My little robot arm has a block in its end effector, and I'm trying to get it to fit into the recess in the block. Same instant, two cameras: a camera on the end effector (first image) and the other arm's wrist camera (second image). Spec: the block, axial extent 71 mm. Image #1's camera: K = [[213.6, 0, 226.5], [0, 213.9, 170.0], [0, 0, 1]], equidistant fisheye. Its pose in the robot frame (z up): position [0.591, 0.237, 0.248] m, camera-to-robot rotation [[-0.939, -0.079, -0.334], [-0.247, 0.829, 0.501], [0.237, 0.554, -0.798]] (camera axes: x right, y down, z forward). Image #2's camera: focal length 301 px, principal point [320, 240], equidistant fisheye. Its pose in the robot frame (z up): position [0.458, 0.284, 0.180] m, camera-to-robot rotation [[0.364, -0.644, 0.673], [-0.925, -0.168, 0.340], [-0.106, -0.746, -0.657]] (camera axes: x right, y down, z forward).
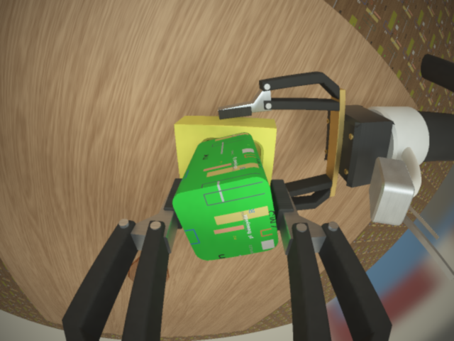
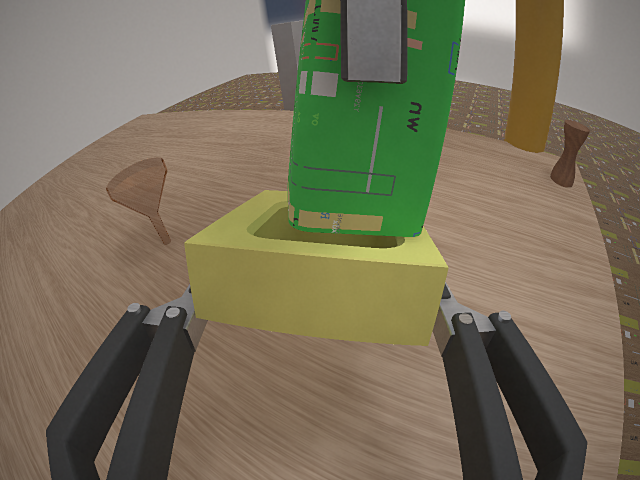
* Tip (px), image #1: [229, 163]
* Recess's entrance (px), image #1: [230, 168]
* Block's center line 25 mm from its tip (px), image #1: [229, 178]
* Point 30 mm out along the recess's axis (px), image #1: [225, 189]
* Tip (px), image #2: [348, 206]
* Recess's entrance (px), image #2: [329, 218]
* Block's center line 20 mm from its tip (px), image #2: [357, 149]
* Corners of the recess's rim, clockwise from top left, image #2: [245, 234], [283, 200], [388, 208], [401, 247]
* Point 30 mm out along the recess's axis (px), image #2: [334, 131]
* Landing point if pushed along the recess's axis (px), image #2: [347, 219]
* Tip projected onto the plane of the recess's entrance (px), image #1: [230, 160]
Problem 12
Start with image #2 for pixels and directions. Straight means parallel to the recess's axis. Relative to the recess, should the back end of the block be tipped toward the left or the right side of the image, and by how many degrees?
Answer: Toward the left side, 4 degrees
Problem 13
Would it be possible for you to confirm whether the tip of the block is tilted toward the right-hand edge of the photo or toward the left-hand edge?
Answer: It is tilted toward the left-hand edge.
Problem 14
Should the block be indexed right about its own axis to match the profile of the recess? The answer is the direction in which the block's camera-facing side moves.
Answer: No
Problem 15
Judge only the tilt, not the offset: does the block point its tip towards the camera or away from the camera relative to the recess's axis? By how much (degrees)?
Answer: 8 degrees away
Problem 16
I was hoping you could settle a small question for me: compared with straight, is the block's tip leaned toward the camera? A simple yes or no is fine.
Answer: No
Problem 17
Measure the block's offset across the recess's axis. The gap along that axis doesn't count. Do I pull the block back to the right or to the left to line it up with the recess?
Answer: left
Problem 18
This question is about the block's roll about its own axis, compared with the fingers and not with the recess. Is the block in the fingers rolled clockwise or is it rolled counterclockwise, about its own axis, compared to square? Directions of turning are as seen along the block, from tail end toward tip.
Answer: Counterclockwise
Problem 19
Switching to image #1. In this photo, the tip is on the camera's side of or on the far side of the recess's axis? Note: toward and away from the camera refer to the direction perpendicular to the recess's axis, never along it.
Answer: Camera's side
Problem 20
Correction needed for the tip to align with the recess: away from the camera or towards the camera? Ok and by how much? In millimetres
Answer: 6 mm away
